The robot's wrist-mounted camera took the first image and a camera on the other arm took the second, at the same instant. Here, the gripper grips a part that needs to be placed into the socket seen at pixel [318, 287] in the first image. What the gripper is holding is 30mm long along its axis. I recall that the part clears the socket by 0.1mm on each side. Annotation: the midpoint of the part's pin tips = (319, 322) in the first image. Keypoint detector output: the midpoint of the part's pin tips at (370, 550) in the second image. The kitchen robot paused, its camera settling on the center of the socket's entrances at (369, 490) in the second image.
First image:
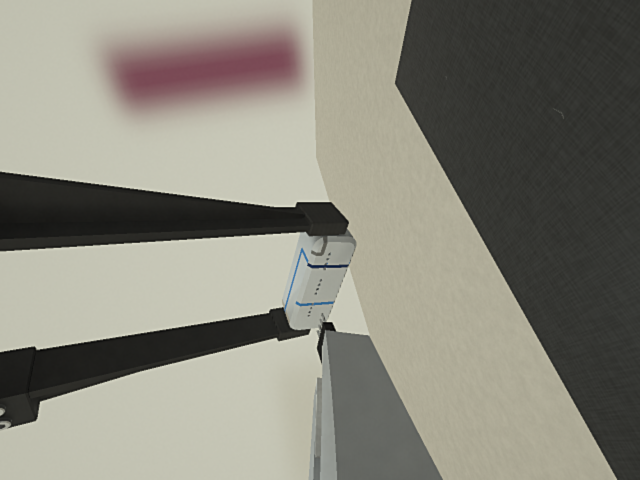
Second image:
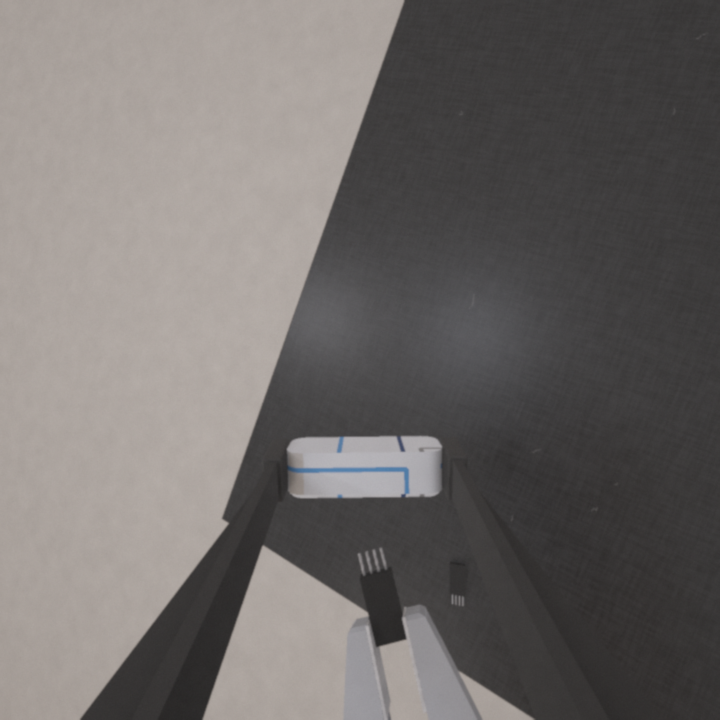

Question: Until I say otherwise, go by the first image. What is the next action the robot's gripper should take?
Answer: Swing the part's back end 16.8 degrees farther from the camera, pivoting on its tip. Shift the part 5.3 mm right and 3.1 mm farther from the camera. Then push it straight in.
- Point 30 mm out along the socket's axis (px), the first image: (346, 345)
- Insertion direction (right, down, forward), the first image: [-0.33, -0.59, 0.74]
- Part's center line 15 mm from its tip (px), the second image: (381, 595)
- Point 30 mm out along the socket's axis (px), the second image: (370, 572)
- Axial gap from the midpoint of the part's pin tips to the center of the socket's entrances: 18.7 mm
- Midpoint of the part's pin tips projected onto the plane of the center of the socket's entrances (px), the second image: (369, 497)
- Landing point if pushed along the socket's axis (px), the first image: (305, 288)
